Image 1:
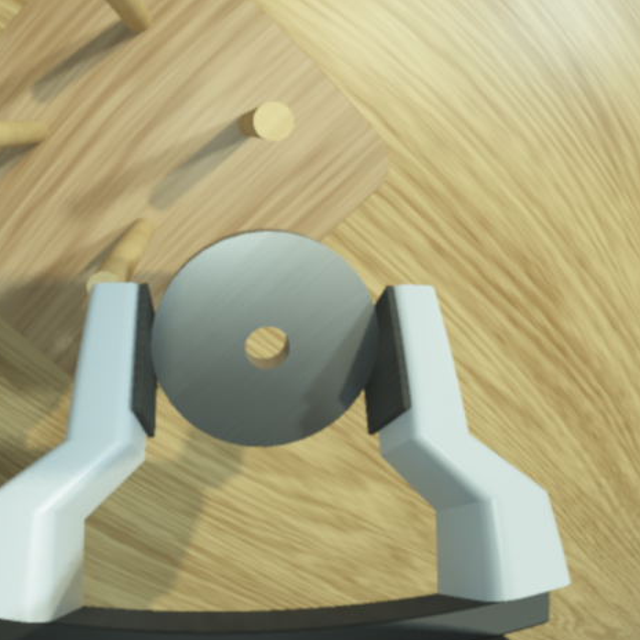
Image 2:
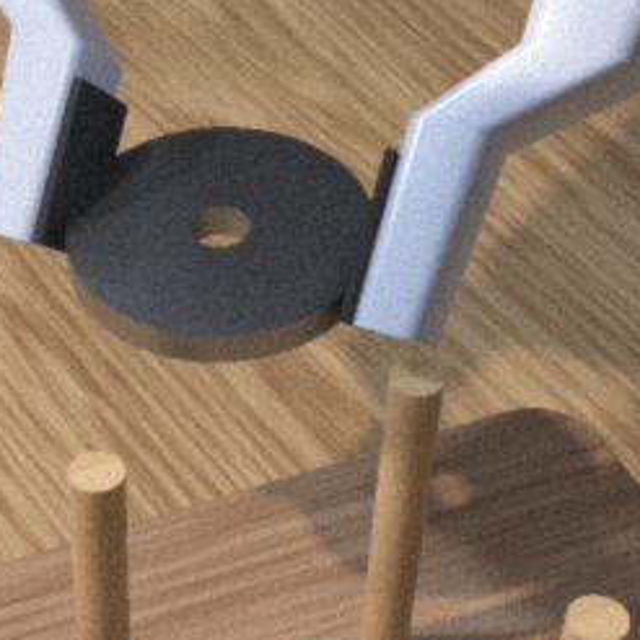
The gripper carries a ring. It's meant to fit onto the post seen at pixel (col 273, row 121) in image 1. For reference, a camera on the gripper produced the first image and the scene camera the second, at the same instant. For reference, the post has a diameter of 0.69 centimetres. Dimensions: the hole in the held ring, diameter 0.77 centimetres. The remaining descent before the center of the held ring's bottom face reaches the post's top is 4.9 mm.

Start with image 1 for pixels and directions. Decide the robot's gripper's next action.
Tilt the ring's rear end 4 deg down in the image, pivoting on its leading end. Move the ring 1.0 mm right and 38.0 mm up in the image. Then guide it straight on.
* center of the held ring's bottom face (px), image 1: (264, 338)
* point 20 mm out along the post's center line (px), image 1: (292, 119)
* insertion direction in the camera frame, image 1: [0.00, -0.41, 0.91]
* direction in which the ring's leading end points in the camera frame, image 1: [-0.01, -0.34, 0.94]
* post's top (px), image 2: (96, 471)
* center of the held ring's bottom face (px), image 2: (220, 254)
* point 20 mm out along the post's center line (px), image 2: (90, 345)
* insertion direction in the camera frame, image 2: [0.01, 0.69, 0.72]
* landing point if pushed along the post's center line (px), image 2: (220, 284)
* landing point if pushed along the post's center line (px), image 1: (261, 327)
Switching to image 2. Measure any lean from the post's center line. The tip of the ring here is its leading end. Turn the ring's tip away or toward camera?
toward
